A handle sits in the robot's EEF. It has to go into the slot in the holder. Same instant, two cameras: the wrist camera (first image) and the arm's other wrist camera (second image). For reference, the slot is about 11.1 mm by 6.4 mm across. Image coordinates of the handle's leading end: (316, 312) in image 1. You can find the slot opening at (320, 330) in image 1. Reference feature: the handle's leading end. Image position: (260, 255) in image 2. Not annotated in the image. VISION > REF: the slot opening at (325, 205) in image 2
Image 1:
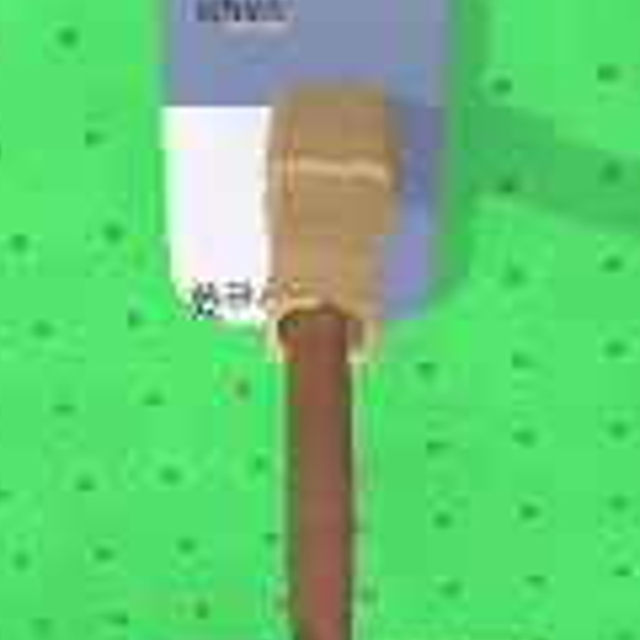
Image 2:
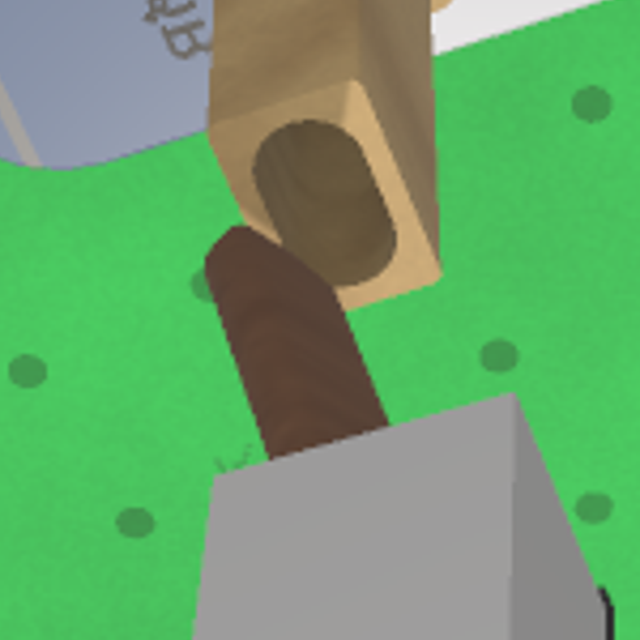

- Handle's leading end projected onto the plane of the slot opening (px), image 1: (317, 302)

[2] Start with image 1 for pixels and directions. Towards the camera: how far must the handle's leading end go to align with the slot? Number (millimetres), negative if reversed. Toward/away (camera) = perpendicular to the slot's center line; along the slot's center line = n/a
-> -4

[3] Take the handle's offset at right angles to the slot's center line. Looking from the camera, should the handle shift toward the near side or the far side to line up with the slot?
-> Far side

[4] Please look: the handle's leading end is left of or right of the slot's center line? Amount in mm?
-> Left, 1 mm

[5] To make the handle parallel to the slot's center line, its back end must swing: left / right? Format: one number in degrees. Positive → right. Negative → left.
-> -2

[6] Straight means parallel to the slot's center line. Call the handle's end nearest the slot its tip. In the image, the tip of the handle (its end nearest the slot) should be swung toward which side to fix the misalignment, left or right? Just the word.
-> right

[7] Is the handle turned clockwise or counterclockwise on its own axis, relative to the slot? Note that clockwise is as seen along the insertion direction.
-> Counterclockwise
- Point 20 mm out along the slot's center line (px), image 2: (323, 402)
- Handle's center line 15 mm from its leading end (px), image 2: (305, 376)
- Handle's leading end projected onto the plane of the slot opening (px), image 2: (260, 232)
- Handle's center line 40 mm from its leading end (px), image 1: (320, 556)
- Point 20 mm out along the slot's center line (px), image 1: (316, 416)

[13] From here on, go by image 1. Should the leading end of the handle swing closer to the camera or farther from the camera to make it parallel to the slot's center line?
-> Farther

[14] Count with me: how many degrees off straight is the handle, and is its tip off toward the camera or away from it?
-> 12 degrees, toward the camera.
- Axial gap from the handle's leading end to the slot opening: 2 mm
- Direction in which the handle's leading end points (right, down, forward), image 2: [-0.20, -0.49, 0.85]
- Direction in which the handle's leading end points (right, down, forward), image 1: [-0.01, -0.78, 0.63]

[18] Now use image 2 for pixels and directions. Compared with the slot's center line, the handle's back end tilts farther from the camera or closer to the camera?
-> Closer

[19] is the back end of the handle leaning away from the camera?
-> no
